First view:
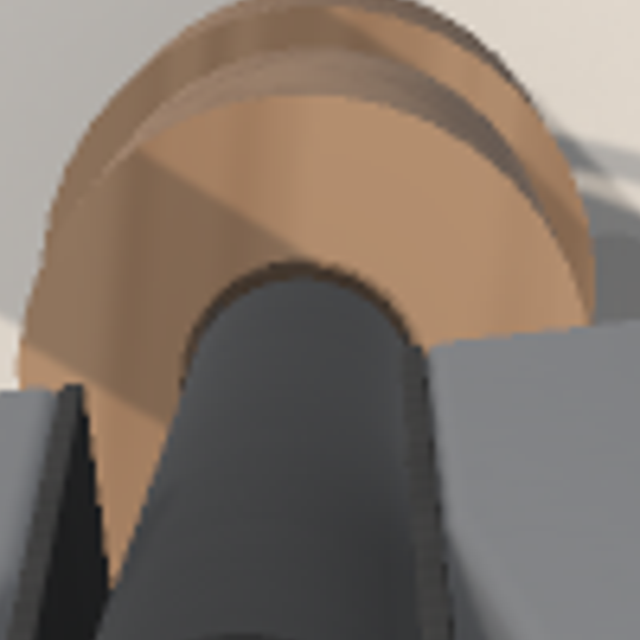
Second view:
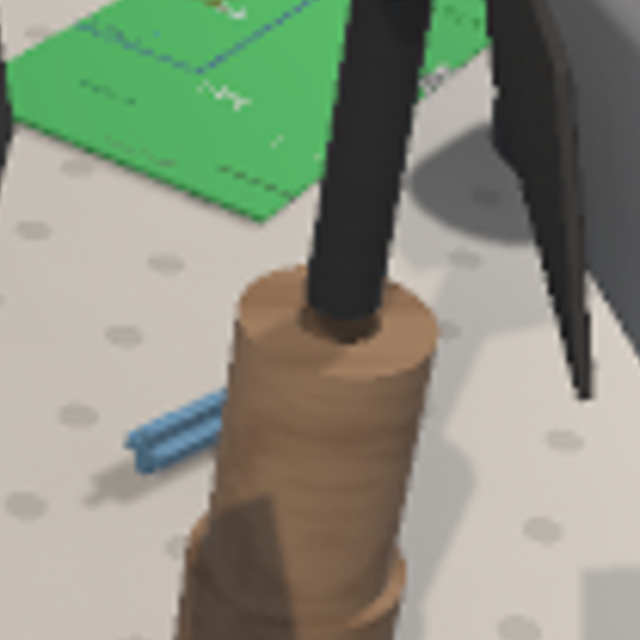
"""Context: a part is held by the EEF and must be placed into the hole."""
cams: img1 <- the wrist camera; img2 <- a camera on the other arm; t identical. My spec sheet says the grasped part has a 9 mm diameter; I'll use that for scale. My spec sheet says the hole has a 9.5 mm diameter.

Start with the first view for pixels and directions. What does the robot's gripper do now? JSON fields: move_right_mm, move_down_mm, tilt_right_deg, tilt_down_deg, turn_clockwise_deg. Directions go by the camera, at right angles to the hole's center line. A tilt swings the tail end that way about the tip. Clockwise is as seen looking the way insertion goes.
{"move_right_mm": 0.1, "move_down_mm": 0.1, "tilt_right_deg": 0, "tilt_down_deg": 0, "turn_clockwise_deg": 0}
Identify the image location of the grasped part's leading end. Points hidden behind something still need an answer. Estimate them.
(302, 387)
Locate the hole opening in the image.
(304, 382)
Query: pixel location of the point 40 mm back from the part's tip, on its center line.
(277, 564)
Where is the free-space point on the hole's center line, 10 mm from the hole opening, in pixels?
(299, 417)
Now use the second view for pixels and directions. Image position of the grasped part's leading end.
(341, 304)
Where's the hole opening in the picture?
(338, 319)
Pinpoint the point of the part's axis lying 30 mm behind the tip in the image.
(379, 74)
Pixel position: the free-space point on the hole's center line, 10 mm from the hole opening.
(350, 246)
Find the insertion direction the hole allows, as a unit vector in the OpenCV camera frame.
[-0.13, 0.92, 0.36]
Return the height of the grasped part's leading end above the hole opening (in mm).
2.0 mm
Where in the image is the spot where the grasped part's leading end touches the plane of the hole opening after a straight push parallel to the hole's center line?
(338, 318)
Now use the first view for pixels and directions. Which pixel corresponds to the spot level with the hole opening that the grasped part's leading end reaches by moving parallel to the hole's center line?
(303, 381)
